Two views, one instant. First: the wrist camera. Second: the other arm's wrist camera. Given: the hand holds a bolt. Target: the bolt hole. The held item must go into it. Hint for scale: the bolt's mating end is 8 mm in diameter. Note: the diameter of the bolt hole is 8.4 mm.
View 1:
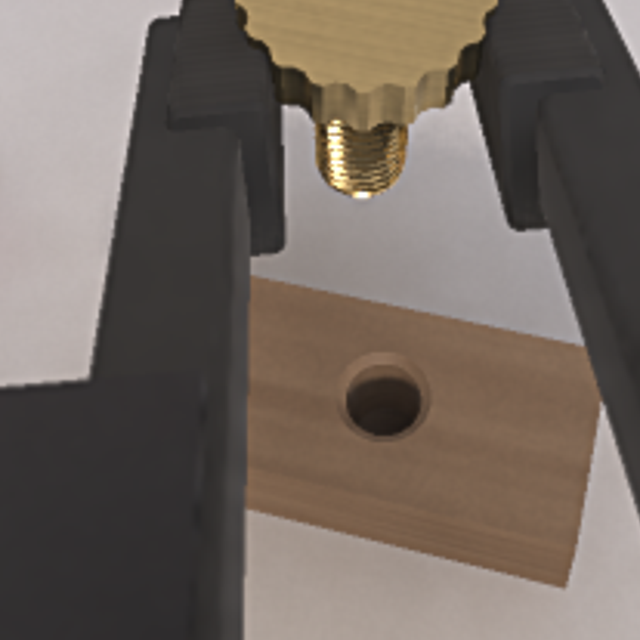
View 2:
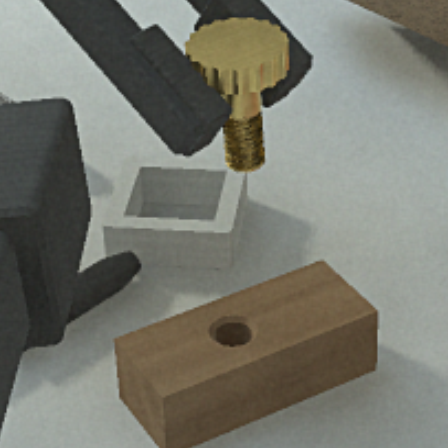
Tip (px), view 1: (360,159)
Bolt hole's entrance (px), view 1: (383,396)
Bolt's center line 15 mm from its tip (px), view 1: (363,67)
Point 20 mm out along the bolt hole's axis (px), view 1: (376,324)
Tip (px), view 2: (245,161)
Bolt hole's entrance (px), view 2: (233,330)
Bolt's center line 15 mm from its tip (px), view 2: (240,97)
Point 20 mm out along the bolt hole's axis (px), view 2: (230,255)
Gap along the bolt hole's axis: 45 mm
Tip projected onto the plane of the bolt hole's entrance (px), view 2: (250,339)
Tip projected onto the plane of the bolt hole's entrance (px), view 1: (378,355)
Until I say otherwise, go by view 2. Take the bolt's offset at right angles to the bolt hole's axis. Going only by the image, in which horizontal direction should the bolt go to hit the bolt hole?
Leftward
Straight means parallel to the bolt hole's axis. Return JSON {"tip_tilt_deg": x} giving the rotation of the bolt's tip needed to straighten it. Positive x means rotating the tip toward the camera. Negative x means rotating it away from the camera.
{"tip_tilt_deg": 2}
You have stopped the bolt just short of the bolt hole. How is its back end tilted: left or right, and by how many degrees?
Left, 2°
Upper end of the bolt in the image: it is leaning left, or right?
left
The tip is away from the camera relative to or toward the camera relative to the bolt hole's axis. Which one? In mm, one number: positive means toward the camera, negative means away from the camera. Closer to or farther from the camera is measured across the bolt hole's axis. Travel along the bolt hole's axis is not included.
3
